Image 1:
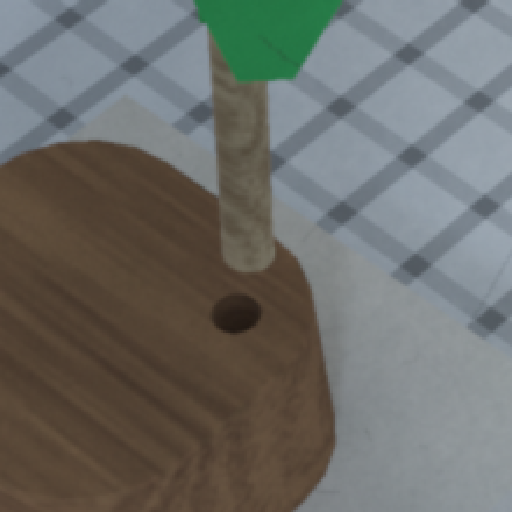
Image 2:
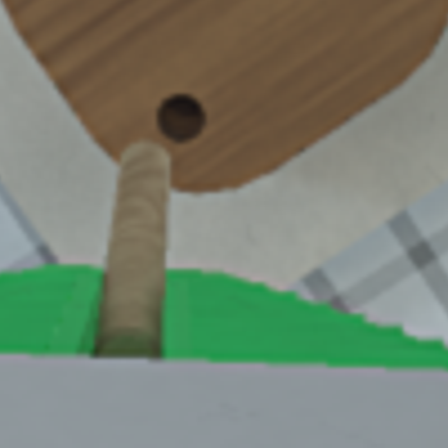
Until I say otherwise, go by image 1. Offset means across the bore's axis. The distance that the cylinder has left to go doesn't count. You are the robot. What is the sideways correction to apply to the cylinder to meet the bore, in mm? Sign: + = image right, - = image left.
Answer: -2 mm

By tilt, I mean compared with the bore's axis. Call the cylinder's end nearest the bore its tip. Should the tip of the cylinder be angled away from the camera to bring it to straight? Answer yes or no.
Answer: yes

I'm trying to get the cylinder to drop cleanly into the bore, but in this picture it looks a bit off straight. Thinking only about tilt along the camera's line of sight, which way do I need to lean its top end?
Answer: Toward the camera

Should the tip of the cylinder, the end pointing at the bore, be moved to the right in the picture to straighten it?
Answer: Yes

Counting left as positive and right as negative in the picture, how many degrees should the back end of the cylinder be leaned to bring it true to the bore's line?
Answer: 7.0°

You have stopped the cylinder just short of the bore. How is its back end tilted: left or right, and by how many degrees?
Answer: Right, 7.0°

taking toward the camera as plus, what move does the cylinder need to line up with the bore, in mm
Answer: -3 mm

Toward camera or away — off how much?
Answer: 3 mm toward the camera.
